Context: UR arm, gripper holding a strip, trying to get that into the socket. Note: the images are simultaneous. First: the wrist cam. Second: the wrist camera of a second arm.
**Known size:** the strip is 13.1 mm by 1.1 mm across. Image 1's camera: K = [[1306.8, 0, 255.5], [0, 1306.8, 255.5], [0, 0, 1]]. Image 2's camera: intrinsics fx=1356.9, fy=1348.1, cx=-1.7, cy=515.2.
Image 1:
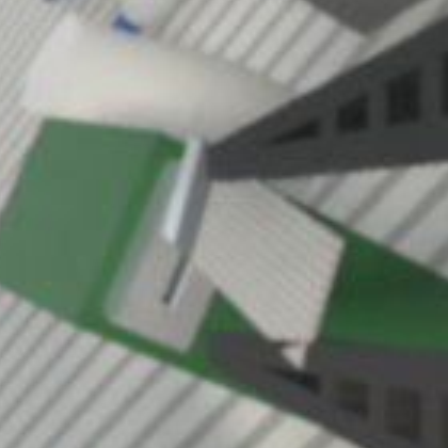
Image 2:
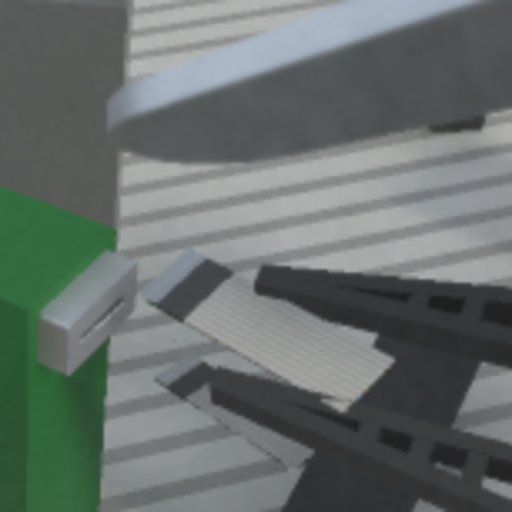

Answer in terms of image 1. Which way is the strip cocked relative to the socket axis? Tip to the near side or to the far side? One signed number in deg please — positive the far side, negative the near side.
2
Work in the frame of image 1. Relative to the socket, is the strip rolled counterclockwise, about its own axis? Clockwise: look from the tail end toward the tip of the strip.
yes
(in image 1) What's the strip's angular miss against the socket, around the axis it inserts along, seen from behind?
14 degrees counterclockwise
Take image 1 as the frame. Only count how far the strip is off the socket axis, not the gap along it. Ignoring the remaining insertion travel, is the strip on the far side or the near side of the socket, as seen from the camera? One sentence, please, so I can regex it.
It is on the near side.
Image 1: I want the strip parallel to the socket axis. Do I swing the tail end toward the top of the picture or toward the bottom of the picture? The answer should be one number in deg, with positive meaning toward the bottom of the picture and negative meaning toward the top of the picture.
-12
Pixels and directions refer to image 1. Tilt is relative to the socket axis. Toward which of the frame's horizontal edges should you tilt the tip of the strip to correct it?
Toward the bottom edge
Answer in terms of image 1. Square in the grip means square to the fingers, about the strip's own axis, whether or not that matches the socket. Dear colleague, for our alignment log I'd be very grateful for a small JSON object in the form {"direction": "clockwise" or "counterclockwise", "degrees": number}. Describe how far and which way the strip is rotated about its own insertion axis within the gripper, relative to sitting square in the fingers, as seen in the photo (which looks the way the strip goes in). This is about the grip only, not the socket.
{"direction": "clockwise", "degrees": 10}
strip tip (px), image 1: [181, 184]
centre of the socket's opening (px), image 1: [187, 257]
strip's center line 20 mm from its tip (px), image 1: [238, 233]
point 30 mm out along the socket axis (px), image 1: [300, 294]
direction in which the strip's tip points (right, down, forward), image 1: [-0.36, -0.32, 0.88]
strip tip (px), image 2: [164, 272]
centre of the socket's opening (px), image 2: [103, 318]
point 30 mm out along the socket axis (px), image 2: [258, 380]
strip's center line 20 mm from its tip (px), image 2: [256, 324]
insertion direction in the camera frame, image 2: [-0.82, -0.41, 0.40]
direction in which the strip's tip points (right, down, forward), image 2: [-0.69, -0.51, 0.51]
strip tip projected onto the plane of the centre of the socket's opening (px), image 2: [128, 258]
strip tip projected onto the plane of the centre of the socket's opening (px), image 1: [158, 179]
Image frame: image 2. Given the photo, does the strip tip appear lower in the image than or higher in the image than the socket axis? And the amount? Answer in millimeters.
higher, 11.0 mm
